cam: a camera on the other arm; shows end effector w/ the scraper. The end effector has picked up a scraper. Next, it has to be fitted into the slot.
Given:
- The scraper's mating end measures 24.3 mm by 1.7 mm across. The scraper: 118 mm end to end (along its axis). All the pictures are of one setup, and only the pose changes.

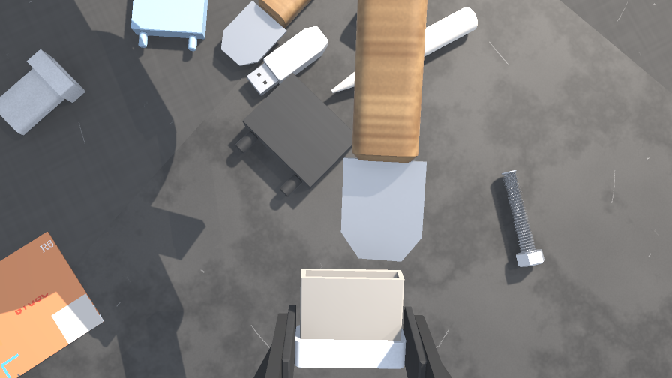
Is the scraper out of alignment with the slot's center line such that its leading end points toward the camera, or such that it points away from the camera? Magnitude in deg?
Toward, 3°
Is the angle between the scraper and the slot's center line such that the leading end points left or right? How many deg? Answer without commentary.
0°
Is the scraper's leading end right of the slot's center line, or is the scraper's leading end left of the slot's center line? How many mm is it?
Right, 8.2 mm
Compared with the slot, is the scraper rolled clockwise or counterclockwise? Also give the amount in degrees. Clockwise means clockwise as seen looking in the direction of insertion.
Clockwise, 10°
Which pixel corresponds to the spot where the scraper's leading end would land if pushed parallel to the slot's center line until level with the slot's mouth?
(379, 268)
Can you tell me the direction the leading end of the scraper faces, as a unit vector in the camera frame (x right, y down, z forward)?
[-0.03, 0.98, 0.17]

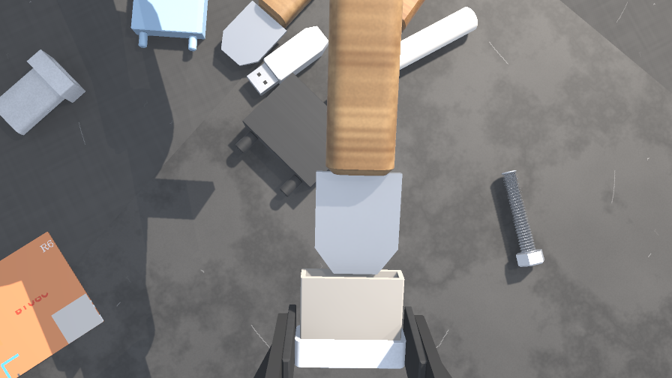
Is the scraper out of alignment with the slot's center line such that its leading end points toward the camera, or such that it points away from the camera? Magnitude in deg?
0°
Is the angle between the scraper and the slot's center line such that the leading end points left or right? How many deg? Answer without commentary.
0°
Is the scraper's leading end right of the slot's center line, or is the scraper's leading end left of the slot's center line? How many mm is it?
Right, 0.9 mm
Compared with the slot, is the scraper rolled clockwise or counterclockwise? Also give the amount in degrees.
0°
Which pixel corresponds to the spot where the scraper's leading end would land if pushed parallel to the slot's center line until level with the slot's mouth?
(355, 273)
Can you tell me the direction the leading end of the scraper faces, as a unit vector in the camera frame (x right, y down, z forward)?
[-0.03, 0.98, 0.22]
